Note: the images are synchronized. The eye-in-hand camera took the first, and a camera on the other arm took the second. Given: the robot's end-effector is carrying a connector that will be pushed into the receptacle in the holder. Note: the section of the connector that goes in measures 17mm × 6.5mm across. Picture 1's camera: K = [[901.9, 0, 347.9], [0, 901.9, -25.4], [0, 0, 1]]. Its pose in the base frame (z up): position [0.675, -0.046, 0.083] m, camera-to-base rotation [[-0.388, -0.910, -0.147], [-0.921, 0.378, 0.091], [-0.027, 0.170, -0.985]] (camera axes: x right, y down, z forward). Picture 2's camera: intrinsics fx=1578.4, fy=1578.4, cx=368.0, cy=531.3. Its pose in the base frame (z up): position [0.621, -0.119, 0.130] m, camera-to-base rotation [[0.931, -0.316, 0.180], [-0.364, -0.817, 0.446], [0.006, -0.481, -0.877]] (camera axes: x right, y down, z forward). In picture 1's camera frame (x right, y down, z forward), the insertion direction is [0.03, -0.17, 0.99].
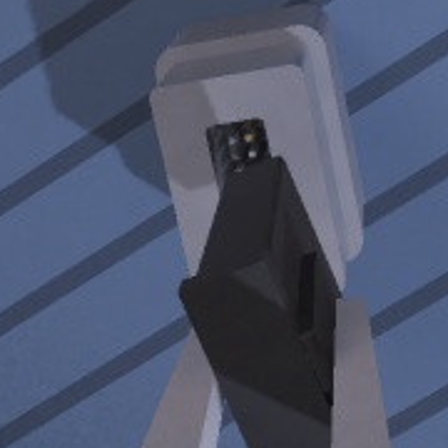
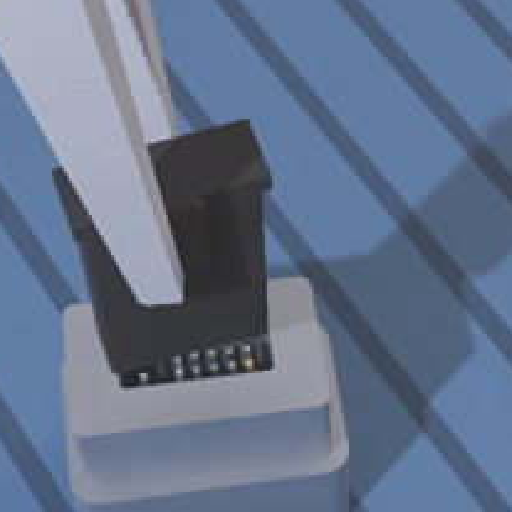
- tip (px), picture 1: (284, 237)
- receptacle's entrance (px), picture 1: (248, 192)
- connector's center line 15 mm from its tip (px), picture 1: (276, 311)
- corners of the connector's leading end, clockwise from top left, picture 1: (223, 175), (282, 152), (343, 297), (286, 318)
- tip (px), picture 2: (183, 329)
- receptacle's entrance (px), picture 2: (194, 354)
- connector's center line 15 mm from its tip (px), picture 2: (171, 243)
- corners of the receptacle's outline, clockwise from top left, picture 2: (114, 339), (267, 319), (275, 369), (119, 390)
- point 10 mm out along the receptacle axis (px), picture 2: (185, 300)
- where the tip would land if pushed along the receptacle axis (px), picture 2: (193, 394)
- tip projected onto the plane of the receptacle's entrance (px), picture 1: (294, 190)
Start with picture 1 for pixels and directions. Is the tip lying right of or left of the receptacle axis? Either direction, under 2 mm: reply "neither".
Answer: right
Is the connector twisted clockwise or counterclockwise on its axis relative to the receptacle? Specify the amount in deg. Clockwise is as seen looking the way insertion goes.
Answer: 11 degrees counterclockwise
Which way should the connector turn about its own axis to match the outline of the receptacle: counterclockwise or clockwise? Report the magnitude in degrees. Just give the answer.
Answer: 11 degrees clockwise
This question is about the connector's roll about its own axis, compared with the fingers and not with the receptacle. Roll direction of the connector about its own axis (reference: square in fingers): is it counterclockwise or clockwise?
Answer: counterclockwise
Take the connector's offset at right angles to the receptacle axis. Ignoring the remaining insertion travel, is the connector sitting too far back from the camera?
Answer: No.
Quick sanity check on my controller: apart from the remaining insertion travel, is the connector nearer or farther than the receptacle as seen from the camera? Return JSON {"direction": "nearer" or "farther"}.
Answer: {"direction": "nearer"}
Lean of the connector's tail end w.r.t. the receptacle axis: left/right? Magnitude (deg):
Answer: 2 degrees right
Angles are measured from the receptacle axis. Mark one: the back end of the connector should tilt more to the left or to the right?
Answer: left
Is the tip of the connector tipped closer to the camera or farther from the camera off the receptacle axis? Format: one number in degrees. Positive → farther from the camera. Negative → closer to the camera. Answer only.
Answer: +2
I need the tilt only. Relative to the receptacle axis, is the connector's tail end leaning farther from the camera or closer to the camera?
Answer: closer
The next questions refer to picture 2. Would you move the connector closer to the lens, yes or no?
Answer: No
